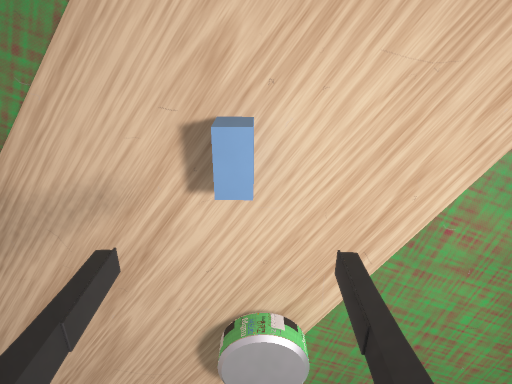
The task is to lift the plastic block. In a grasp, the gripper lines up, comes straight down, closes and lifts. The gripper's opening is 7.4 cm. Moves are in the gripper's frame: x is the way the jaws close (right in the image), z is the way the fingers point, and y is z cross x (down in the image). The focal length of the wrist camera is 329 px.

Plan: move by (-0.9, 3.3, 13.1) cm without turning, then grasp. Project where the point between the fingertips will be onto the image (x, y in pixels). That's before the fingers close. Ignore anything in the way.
(232, 192)

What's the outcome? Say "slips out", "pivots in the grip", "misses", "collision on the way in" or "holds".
holds

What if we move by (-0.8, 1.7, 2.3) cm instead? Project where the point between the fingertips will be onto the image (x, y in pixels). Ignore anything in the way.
(215, 260)

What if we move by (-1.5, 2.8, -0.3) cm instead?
(188, 326)

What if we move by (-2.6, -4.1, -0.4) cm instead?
(127, 145)

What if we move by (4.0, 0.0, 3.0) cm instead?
(326, 218)
